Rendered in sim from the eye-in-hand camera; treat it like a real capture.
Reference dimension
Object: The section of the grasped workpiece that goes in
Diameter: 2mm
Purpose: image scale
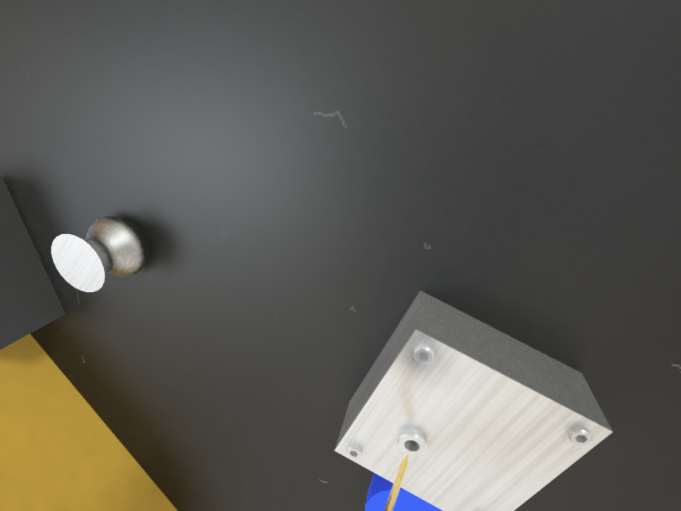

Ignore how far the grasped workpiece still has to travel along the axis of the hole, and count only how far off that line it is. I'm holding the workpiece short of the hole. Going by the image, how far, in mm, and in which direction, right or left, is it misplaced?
1 mm, left

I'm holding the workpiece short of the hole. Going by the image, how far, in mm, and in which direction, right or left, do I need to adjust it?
1 mm, right

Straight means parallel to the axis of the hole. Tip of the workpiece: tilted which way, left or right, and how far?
11° to the right
